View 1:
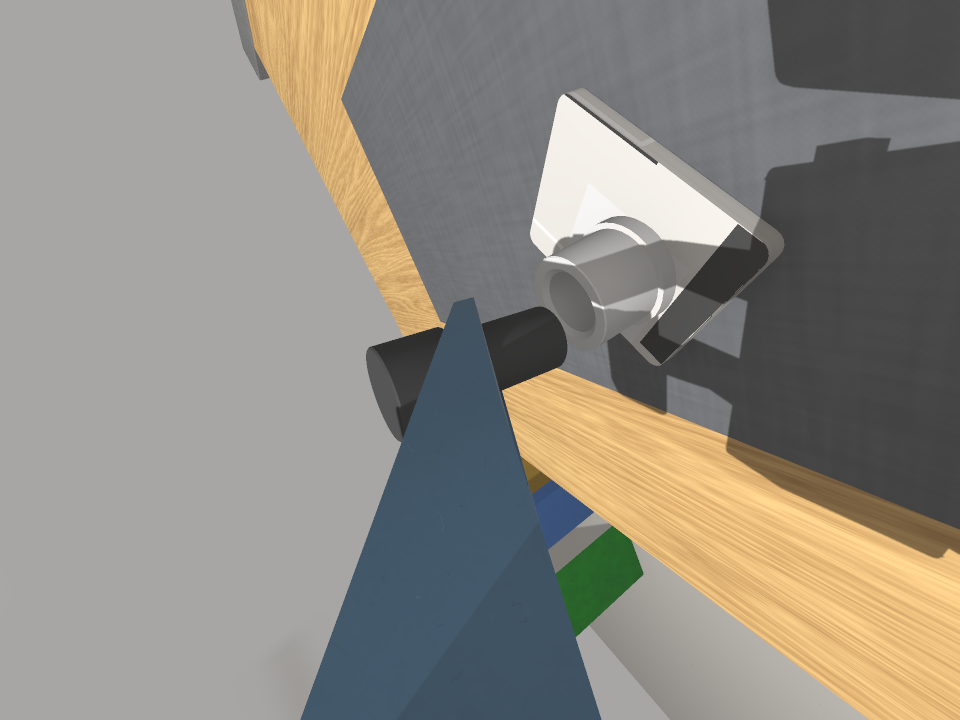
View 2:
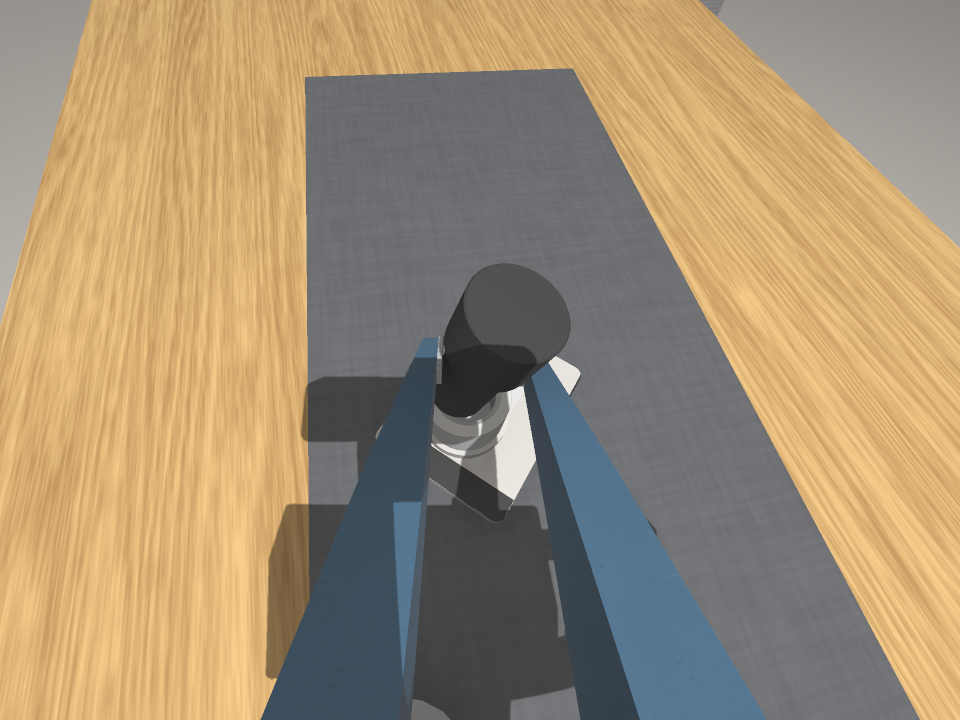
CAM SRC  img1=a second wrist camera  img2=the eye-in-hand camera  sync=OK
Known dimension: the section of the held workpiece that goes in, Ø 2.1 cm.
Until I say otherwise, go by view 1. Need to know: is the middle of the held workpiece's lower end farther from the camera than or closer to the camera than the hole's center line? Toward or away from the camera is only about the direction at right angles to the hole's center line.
Closer
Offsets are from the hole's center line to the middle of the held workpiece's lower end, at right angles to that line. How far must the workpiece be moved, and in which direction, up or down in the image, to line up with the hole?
5.6 mm up
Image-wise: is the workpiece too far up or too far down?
Too far down
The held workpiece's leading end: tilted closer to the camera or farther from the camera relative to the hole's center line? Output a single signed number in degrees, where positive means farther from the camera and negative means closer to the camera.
9.4
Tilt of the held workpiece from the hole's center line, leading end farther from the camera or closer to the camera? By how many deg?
9.4° farther
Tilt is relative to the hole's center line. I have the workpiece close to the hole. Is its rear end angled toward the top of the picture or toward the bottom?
Top
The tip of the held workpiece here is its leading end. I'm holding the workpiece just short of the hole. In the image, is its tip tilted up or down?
Down
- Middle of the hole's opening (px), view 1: (566, 305)
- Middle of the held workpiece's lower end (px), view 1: (544, 337)
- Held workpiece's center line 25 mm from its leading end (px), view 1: (479, 361)
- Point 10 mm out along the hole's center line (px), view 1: (543, 318)
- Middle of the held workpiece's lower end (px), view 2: (458, 388)
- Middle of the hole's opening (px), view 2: (468, 392)
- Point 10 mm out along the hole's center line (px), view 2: (469, 382)
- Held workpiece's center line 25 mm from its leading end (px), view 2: (480, 361)
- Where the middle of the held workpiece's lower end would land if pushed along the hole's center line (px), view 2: (457, 402)
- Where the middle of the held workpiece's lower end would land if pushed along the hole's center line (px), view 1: (576, 318)
